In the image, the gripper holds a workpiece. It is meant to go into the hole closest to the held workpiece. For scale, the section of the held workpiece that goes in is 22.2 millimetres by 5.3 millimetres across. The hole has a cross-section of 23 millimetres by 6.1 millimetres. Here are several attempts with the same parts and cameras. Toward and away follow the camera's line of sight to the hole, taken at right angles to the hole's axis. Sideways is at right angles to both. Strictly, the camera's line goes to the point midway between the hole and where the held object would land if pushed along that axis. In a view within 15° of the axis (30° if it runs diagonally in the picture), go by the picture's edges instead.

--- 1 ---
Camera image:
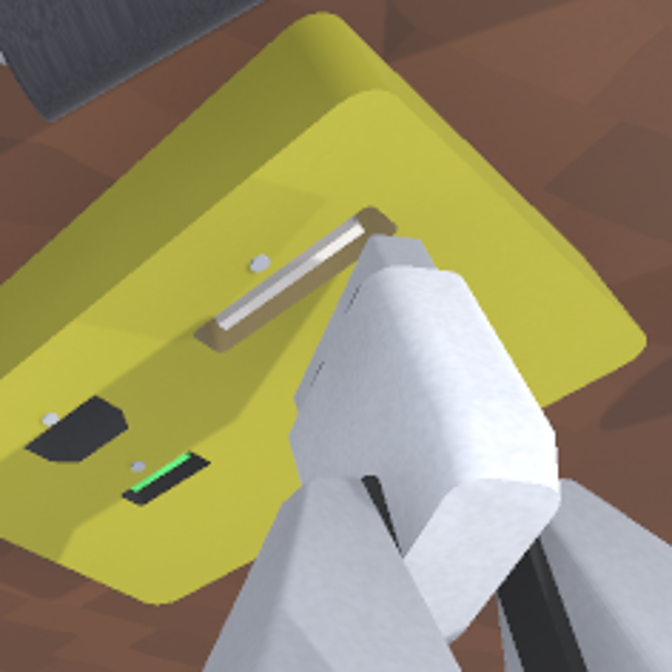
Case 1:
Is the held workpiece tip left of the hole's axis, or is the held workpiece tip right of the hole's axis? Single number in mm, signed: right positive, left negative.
3.7
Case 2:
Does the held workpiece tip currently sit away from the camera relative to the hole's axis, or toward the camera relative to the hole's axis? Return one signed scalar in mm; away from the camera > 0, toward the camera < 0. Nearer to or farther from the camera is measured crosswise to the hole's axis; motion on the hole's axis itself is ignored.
4.5
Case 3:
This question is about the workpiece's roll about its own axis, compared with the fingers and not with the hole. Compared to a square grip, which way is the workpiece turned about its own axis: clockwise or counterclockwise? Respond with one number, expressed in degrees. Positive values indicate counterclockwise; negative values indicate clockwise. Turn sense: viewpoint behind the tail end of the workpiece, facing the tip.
-1

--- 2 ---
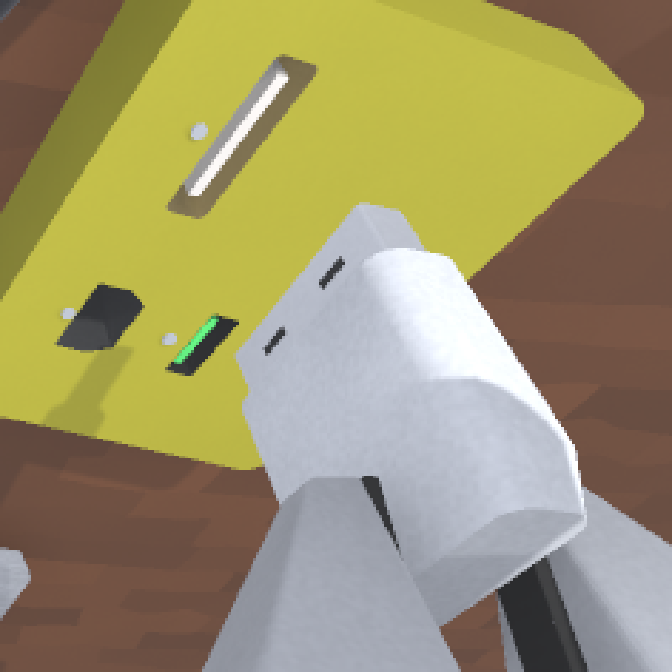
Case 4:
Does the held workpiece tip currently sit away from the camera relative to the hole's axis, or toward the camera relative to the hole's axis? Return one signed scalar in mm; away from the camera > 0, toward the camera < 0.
0.4
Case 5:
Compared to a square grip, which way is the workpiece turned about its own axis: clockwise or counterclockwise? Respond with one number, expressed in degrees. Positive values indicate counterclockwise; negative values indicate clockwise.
-12

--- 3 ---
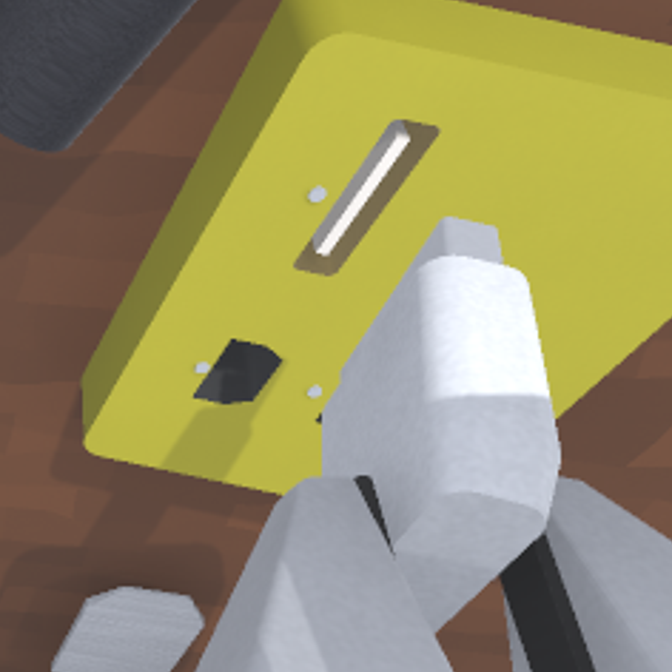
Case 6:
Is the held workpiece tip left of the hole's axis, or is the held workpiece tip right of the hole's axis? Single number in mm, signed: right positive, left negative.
1.3
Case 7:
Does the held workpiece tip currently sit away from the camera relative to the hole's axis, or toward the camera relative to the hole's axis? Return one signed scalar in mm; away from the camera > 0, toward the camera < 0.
-3.9
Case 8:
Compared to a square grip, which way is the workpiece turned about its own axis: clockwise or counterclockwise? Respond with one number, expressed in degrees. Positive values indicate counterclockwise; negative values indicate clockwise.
-2

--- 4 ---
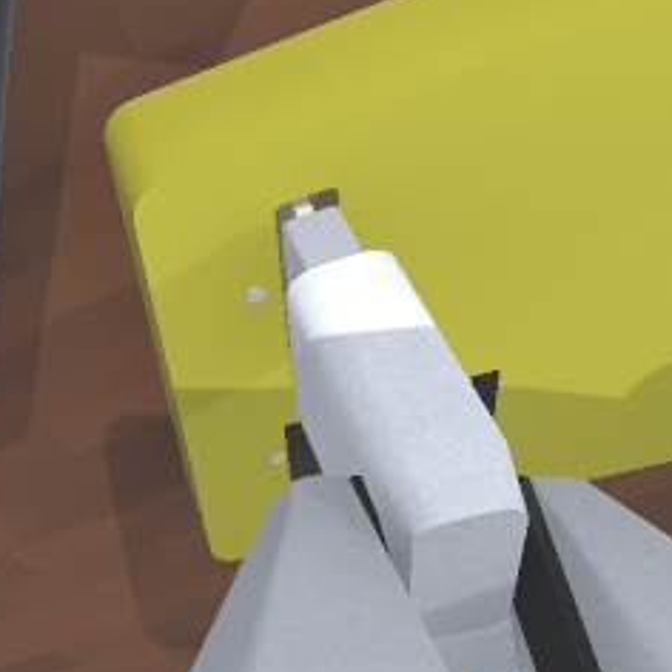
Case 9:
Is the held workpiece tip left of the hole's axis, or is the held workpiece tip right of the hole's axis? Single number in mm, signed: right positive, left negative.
-0.3
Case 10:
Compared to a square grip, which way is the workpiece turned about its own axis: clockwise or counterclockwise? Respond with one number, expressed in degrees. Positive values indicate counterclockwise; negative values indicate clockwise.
26

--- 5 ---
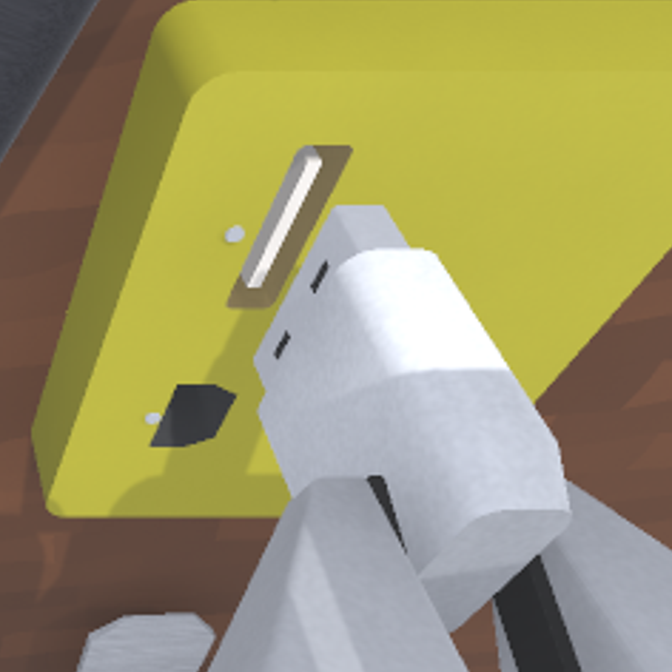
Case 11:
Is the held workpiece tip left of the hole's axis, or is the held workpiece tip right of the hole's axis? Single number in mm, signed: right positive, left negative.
0.0
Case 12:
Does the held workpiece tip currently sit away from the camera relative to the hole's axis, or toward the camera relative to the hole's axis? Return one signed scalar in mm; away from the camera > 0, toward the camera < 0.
0.0
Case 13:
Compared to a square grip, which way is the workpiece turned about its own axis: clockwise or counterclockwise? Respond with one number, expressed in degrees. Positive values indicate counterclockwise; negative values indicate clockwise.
0

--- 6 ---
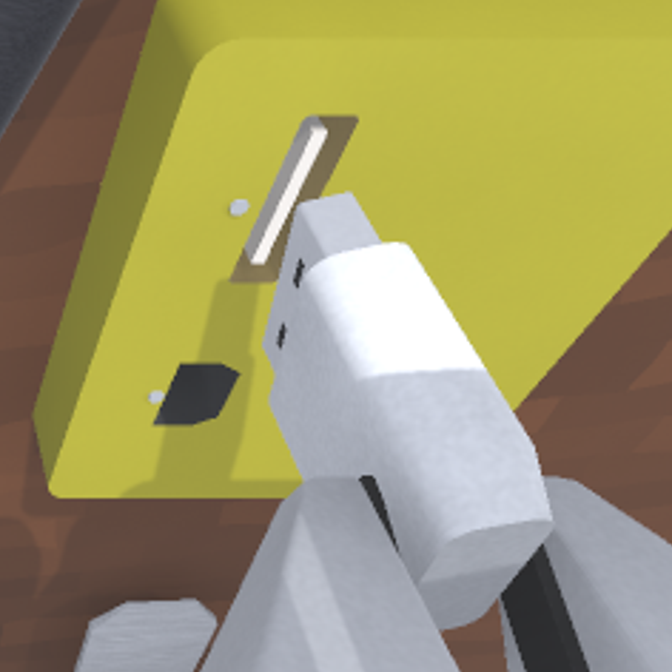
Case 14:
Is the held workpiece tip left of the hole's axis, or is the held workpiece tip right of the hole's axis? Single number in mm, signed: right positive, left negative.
-1.9
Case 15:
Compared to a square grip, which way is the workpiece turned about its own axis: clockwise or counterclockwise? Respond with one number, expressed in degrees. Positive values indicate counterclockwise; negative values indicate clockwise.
14

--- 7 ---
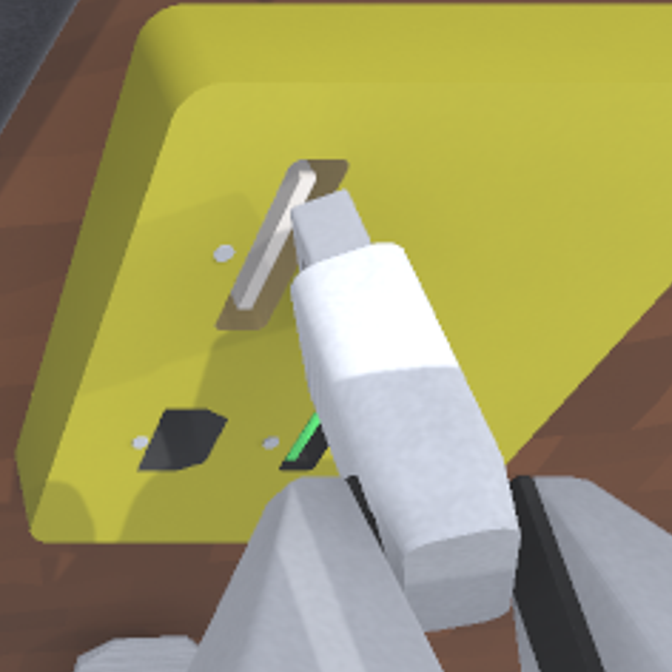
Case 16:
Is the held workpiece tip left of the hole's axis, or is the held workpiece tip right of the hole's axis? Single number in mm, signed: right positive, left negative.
3.5
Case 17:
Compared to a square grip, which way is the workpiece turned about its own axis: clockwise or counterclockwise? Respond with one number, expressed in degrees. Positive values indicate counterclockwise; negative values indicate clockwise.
30

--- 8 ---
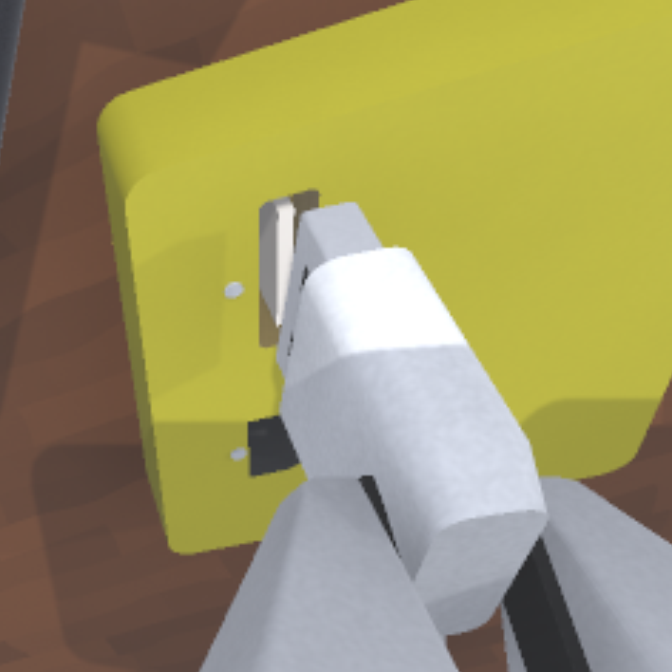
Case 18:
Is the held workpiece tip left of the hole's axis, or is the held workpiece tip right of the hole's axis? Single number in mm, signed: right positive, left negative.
1.7
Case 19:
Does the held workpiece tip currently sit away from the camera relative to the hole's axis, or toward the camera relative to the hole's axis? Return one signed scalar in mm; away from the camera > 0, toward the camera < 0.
-2.2
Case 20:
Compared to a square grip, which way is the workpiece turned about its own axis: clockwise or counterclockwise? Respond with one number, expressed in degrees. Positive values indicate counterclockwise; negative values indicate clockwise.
15
